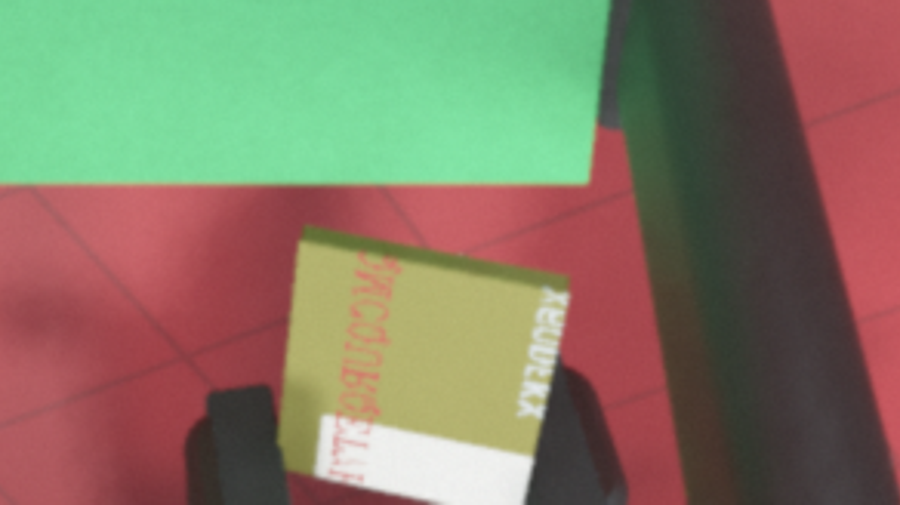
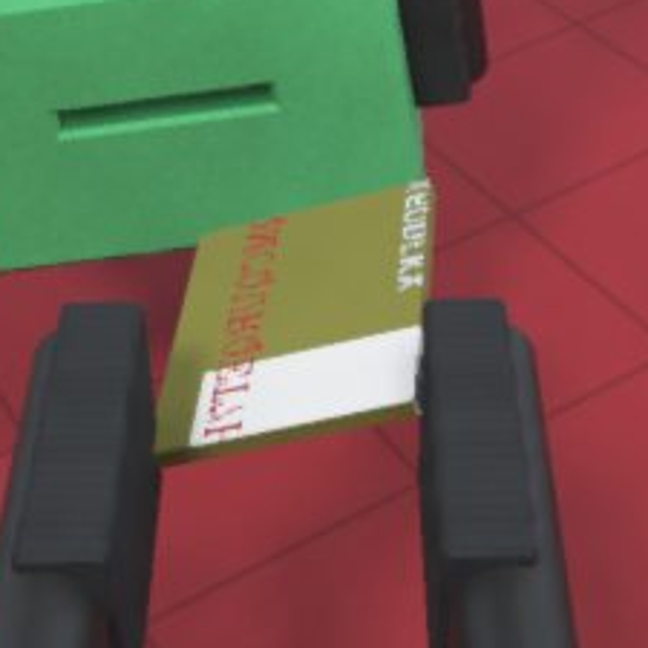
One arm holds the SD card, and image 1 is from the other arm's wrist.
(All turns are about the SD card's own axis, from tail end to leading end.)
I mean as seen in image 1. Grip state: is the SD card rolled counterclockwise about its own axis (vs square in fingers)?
No
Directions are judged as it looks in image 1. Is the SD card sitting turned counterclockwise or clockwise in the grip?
Clockwise
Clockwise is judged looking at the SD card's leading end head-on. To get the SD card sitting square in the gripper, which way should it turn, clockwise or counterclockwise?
Counterclockwise
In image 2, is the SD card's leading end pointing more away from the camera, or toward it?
Away
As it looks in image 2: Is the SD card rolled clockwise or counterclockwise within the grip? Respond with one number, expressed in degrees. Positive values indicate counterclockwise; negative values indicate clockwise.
19
